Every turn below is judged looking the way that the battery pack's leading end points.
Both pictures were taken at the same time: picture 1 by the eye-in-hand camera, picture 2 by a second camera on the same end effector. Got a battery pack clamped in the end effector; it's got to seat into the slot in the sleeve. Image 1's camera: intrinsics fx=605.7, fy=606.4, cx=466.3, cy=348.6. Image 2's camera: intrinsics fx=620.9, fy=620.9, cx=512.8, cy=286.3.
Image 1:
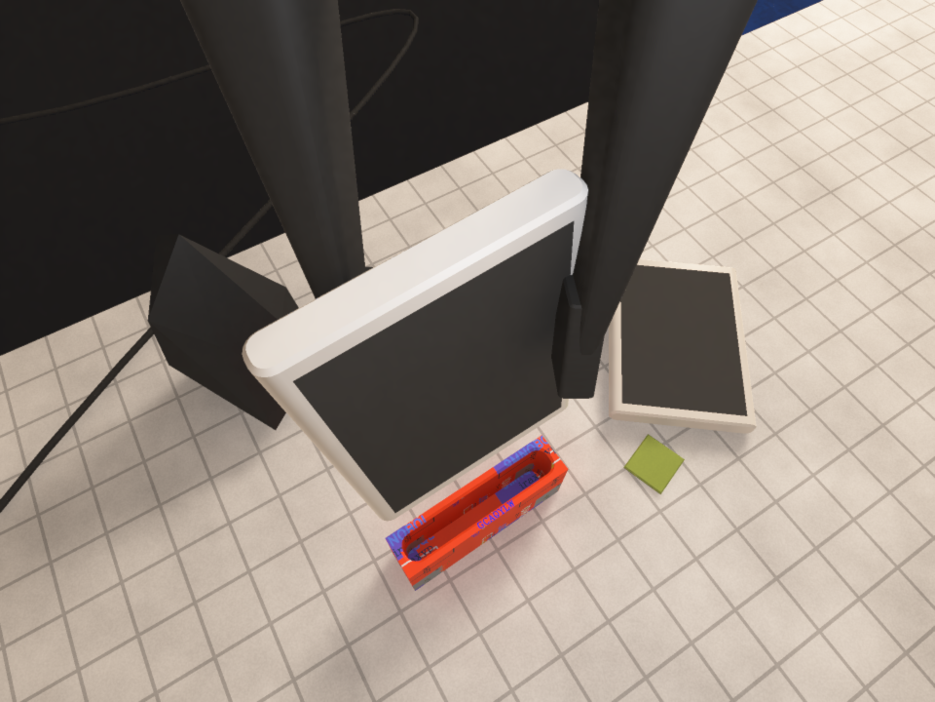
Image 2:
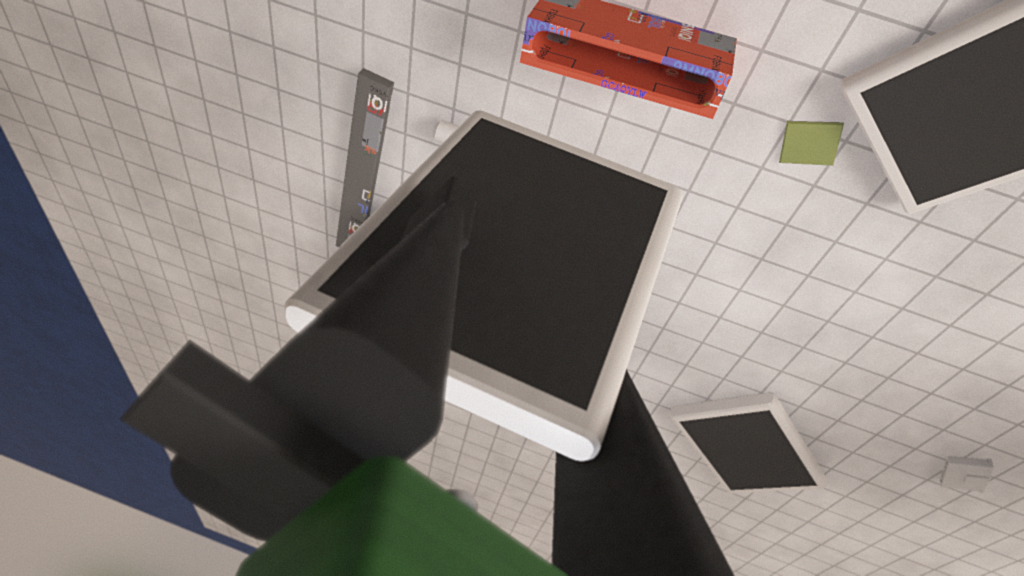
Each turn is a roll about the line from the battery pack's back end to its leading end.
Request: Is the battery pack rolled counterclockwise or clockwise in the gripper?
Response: counterclockwise
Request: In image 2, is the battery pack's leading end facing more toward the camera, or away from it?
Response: away
